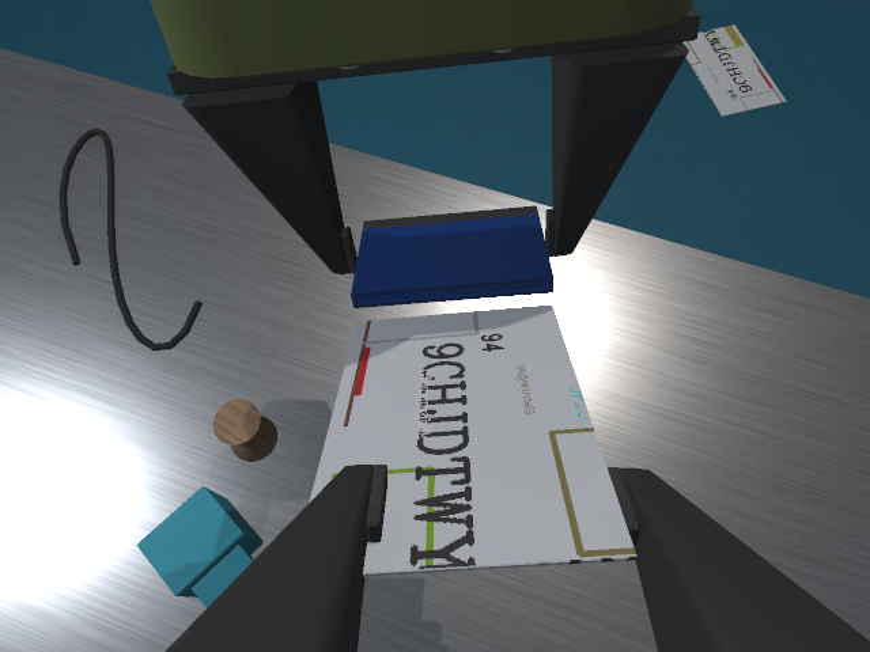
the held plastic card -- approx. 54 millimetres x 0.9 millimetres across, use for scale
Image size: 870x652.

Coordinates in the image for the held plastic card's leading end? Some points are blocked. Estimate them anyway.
x=453, y=314
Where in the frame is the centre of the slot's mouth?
x=451, y=293
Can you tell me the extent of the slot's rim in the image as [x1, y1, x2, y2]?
[358, 282, 546, 303]
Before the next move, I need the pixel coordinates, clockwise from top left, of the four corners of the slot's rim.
x=358, y=298, x=546, y=282, x=546, y=288, x=359, y=303
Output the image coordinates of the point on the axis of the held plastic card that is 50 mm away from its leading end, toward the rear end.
x=456, y=426
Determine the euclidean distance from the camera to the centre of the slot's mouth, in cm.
18.1 cm
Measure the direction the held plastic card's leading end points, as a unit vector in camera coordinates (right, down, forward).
[0.01, -0.48, 0.88]
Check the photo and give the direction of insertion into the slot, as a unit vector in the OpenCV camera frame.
[0.01, -0.64, 0.76]
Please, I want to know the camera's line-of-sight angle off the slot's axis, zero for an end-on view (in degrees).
37°
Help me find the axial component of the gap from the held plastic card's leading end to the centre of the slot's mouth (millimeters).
10.1 mm
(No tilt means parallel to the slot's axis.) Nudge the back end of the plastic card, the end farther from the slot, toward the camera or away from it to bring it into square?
Away from it
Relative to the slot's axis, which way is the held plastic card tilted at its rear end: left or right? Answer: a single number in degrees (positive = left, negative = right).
0
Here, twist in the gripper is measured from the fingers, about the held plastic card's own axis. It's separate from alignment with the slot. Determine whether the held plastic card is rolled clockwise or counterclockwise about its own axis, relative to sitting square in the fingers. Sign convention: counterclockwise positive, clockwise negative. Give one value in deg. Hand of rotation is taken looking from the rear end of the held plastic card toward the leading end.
6
